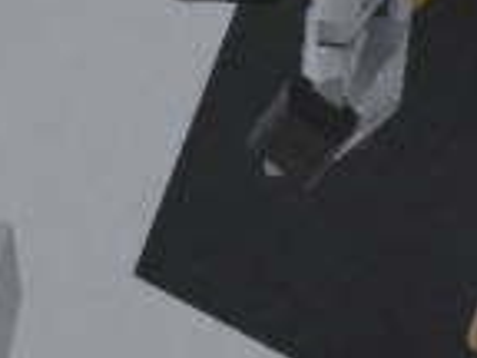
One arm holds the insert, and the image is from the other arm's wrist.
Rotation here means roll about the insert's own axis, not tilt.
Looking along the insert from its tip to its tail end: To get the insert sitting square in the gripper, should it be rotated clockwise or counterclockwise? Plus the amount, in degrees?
Counterclockwise, 29.6°
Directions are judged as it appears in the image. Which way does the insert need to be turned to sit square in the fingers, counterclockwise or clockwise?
Counterclockwise
